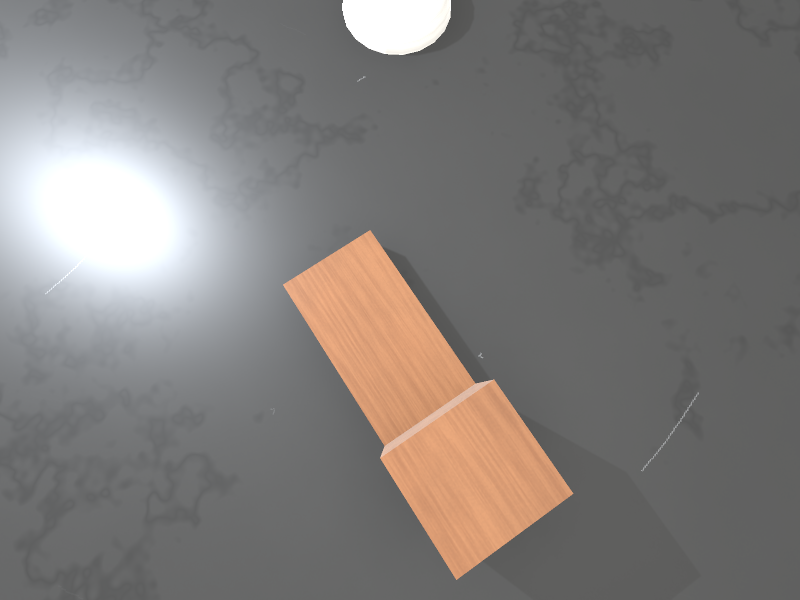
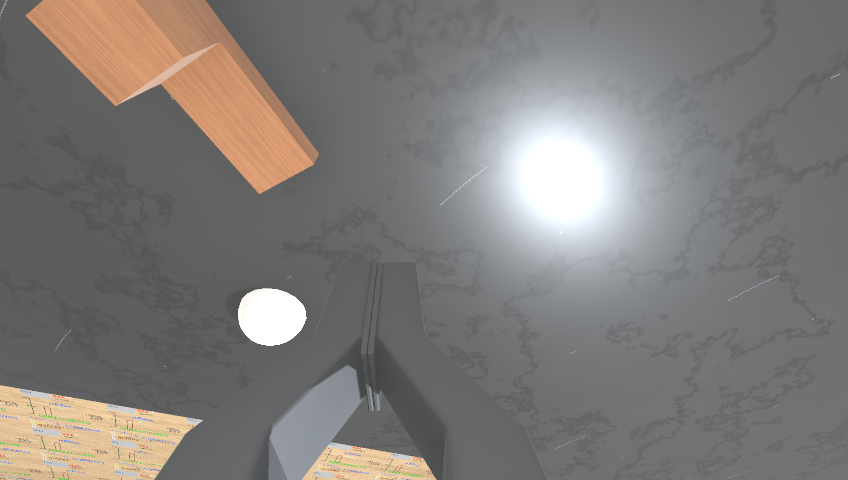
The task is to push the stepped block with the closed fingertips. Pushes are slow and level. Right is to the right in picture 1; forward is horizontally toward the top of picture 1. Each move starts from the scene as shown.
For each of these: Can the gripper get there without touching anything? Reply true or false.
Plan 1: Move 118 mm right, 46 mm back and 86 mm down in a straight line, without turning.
true
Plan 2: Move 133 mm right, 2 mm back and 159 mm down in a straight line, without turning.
false
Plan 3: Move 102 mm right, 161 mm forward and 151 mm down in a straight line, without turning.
false
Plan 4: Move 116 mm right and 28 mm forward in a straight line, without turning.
true
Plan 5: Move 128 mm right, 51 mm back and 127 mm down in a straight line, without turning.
false
